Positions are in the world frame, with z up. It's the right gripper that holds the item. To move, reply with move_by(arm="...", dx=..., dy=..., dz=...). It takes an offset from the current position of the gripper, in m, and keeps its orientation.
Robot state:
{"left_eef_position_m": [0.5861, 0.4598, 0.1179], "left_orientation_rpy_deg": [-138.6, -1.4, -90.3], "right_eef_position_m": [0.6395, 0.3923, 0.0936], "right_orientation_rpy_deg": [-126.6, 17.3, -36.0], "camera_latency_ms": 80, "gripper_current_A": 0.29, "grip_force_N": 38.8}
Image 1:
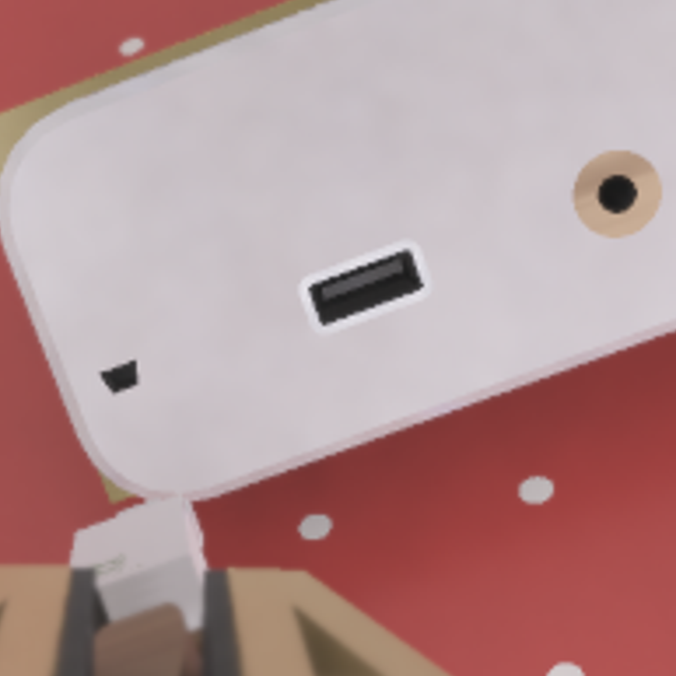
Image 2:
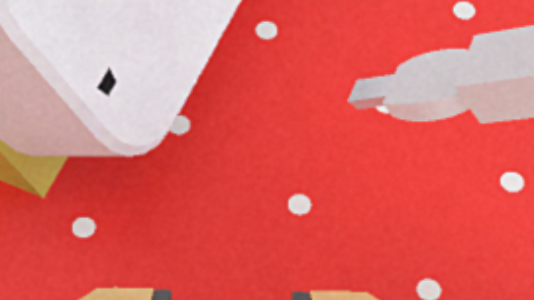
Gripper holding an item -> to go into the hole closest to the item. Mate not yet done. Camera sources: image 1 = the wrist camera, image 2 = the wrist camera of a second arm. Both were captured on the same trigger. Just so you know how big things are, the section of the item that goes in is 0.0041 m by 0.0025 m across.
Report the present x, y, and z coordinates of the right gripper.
[0.6395, 0.3923, 0.0936]
